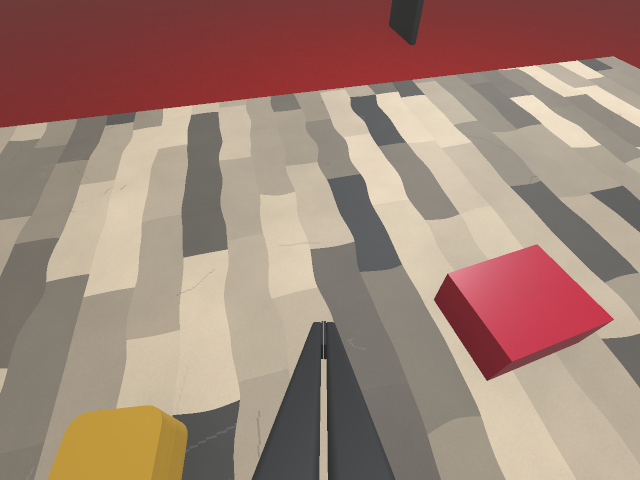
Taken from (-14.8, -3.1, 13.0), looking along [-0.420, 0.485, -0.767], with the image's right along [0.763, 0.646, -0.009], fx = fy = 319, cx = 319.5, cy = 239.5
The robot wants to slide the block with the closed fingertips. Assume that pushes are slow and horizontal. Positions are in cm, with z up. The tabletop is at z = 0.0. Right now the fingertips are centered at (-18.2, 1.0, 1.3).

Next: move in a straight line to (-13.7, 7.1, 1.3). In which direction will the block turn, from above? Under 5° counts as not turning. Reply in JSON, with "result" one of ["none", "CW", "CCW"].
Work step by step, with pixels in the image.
The push goes from (323, 327) to (497, 288).
In the image, it goes mostly right.
The center of mass is at (513, 308).
The push's line passes above the center of mass.
Pushing right, above the center of mass, turns it clockwise.
Answer: {"result": "CW"}

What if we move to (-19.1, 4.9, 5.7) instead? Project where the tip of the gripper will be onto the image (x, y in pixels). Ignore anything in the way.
(375, 178)

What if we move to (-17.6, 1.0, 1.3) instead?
(336, 337)
